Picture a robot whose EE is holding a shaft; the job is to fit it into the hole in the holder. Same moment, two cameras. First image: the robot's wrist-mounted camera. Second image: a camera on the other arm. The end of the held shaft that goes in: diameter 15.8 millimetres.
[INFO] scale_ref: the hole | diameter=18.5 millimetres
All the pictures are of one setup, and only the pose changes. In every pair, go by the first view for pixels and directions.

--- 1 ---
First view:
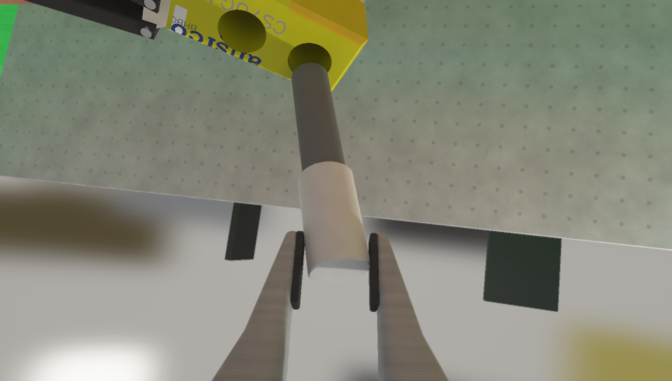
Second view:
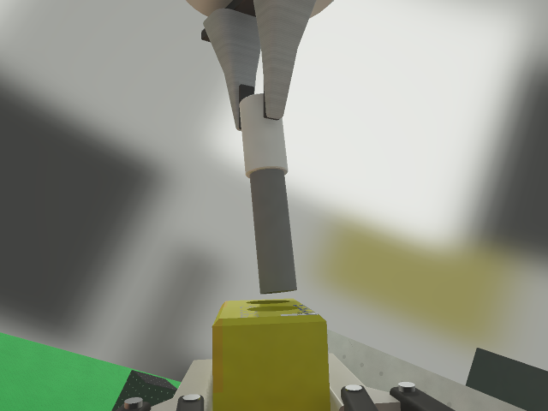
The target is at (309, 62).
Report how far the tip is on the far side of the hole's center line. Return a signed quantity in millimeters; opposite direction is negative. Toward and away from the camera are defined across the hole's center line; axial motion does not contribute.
5.3
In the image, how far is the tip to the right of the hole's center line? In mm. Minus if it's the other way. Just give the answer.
0.3
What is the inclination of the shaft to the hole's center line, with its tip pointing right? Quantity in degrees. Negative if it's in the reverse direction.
-7.2

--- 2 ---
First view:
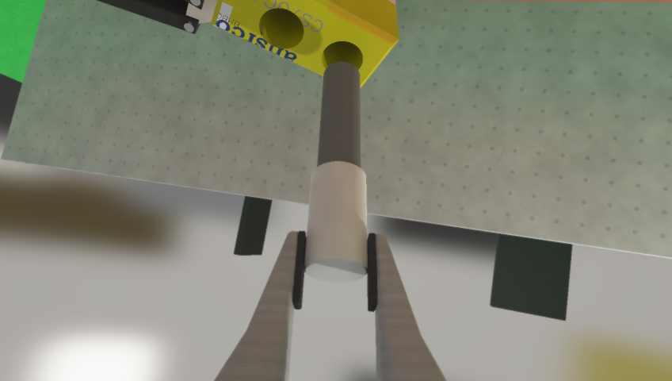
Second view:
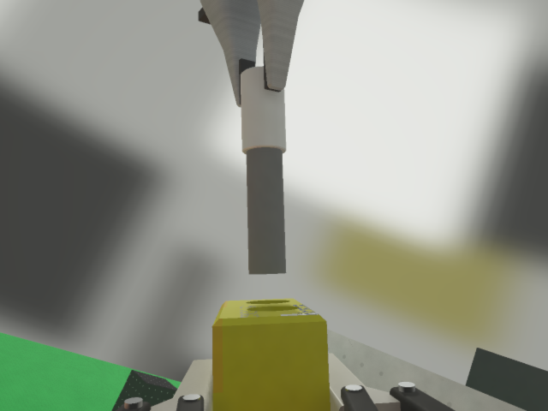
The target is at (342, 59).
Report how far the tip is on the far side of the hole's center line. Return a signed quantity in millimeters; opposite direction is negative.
0.0
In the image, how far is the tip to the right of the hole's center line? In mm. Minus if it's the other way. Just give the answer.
0.0
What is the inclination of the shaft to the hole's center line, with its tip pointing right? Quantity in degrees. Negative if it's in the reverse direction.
0.0

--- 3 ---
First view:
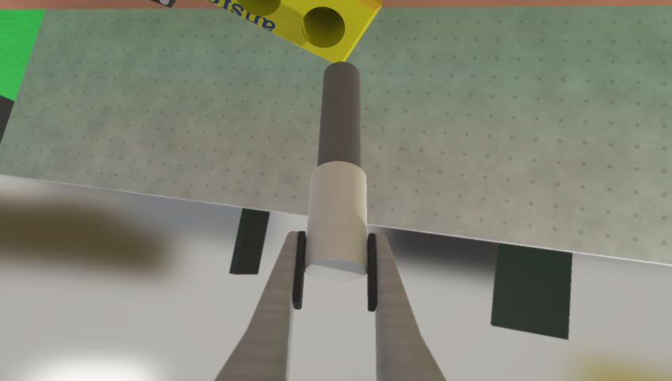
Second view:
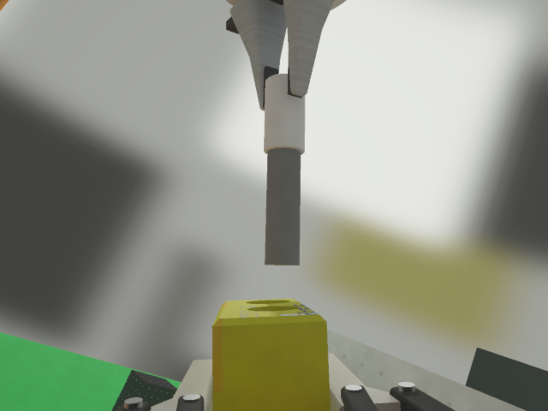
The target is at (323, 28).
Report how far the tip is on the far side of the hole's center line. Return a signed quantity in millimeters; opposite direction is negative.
12.7
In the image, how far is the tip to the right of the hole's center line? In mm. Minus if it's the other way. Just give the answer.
8.8
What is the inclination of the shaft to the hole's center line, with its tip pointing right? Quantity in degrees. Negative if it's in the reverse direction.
0.3

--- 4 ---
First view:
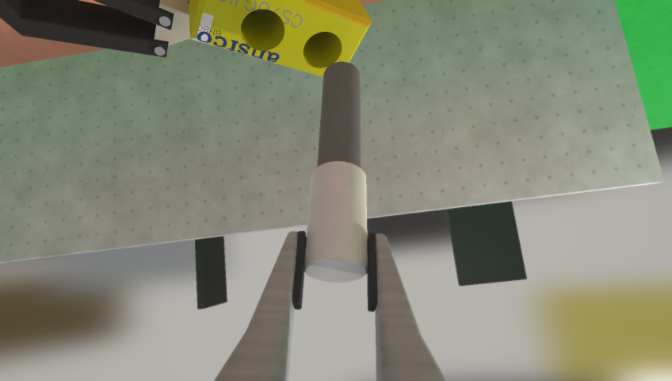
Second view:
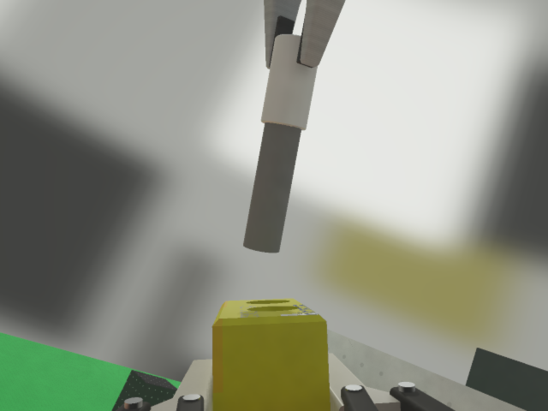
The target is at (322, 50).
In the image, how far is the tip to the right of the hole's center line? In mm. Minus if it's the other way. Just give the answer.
3.1
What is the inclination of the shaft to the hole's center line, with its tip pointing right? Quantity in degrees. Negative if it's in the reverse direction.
17.0
